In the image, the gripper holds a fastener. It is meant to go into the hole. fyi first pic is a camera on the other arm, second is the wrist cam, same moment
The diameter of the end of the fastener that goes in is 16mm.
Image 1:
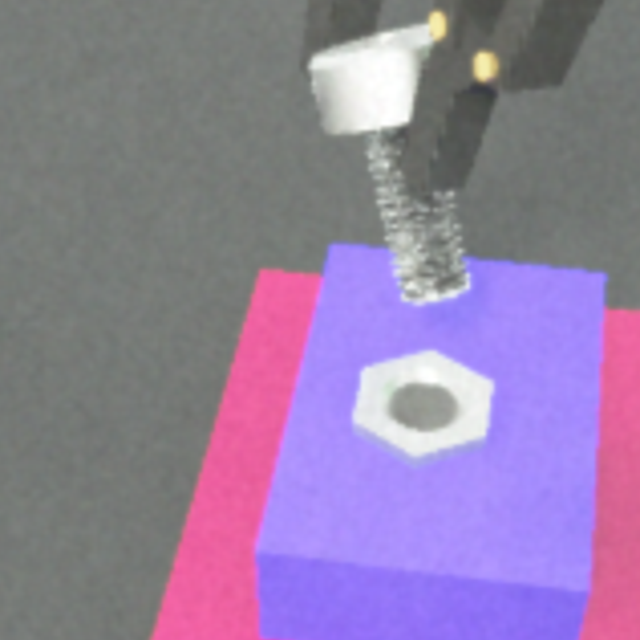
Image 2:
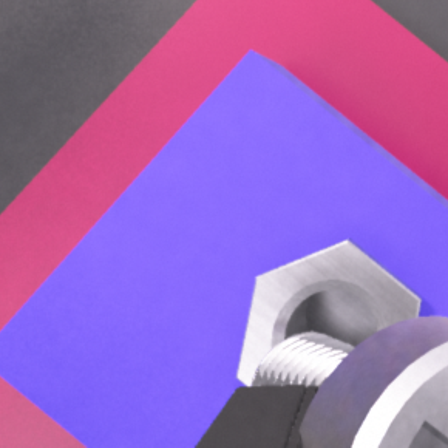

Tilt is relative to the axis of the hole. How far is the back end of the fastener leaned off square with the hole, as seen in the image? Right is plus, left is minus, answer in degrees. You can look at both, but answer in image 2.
29°
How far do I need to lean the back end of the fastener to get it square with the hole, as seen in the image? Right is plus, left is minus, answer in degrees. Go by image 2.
-29°
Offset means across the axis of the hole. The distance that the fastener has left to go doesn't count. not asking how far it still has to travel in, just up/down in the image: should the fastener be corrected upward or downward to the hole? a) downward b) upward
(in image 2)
b
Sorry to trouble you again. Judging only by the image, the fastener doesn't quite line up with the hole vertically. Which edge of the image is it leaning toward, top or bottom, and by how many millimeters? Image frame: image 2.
Bottom, 0.9 mm
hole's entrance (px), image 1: (424, 399)
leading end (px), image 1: (435, 293)
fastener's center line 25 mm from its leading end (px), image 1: (410, 176)
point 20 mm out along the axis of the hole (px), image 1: (428, 333)
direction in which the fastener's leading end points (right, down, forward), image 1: [0.22, 0.89, 0.41]
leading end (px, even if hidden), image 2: (300, 387)
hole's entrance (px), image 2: (329, 338)
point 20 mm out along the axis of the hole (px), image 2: (312, 363)
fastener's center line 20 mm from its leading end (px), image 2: (355, 418)
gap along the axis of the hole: 3.11 cm
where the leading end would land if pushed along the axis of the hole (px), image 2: (328, 343)
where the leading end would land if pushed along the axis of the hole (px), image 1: (427, 398)
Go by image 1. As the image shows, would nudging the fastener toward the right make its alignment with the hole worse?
Yes
